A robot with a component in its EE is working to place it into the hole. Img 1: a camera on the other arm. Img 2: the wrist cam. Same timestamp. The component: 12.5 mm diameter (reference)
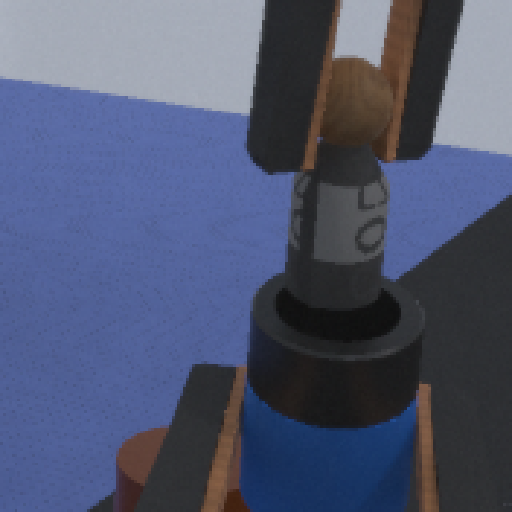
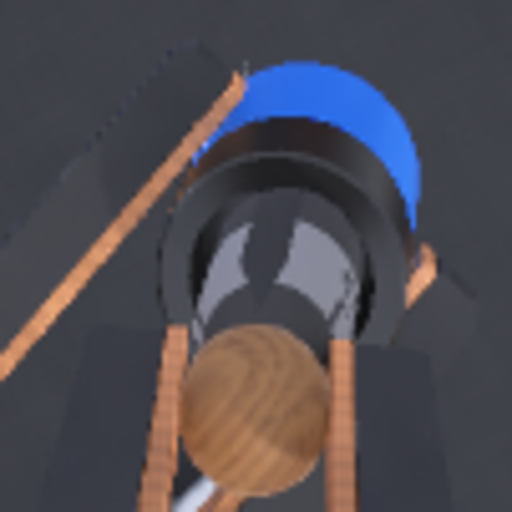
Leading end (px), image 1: [332, 287]
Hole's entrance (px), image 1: [337, 306]
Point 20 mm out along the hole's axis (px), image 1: [349, 154]
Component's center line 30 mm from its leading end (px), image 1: [351, 61]
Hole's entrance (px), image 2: [281, 280]
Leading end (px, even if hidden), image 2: [290, 257]
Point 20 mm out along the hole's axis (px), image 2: [252, 396]
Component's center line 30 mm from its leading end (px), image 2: [245, 447]
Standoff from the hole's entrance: 1.2 mm
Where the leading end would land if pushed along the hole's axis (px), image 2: [291, 252]
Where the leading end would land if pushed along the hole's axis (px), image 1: [331, 295]
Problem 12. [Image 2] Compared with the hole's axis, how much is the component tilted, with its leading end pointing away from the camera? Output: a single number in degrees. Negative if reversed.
-1
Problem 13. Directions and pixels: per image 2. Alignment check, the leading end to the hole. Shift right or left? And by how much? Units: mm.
Left, 0.3 mm
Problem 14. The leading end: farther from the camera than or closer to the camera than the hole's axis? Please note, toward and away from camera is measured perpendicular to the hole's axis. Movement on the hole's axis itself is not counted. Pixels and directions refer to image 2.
Closer
